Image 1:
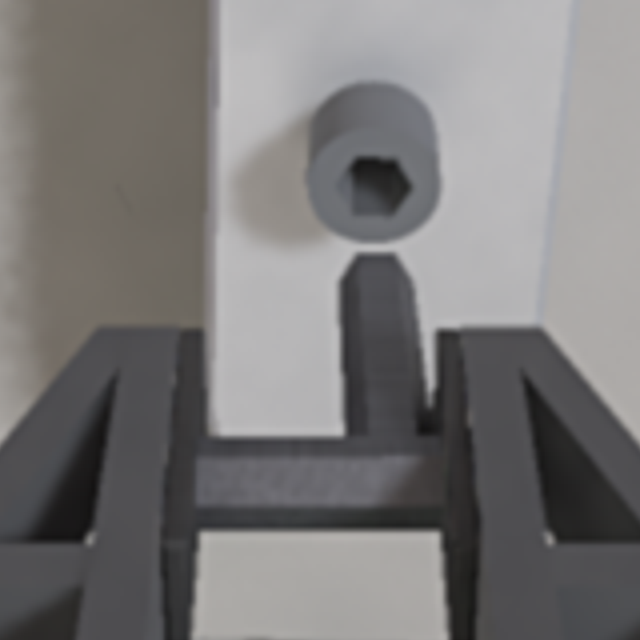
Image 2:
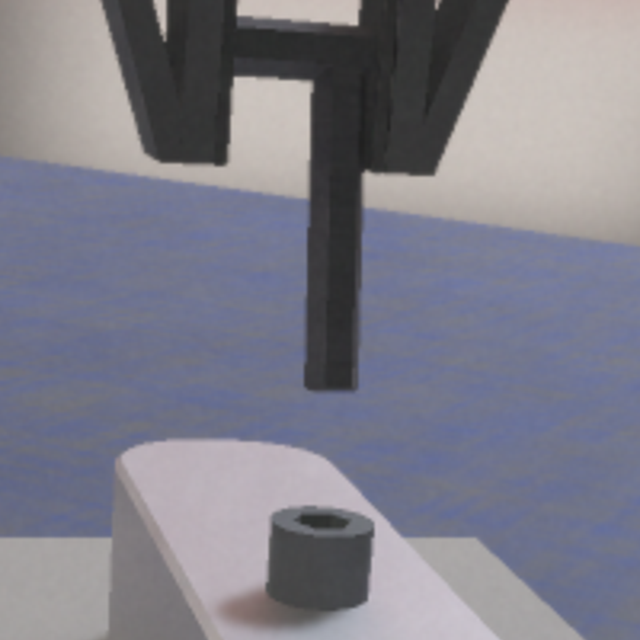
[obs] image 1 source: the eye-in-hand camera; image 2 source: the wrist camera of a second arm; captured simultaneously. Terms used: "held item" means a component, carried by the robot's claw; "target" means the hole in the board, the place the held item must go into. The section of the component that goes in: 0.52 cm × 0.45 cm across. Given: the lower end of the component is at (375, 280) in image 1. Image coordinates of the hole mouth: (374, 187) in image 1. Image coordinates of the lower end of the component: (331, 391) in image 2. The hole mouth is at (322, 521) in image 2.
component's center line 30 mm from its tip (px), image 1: (393, 482)
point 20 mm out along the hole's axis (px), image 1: (381, 342)
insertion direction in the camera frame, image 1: [0.00, -0.54, 0.84]
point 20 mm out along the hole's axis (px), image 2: (339, 309)
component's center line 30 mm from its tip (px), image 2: (339, 55)
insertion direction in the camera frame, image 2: [-0.08, 0.94, 0.32]
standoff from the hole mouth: 12.5 mm
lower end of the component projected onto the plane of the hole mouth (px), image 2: (321, 521)
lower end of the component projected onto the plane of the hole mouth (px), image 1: (371, 188)

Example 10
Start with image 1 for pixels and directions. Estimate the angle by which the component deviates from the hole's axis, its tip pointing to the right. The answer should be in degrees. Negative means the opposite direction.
-1

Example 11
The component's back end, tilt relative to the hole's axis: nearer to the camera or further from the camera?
nearer

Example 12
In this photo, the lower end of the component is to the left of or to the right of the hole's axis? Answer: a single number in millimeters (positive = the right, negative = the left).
-0.2

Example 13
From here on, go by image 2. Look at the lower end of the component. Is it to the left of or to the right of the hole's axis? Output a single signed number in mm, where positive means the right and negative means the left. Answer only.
-0.2
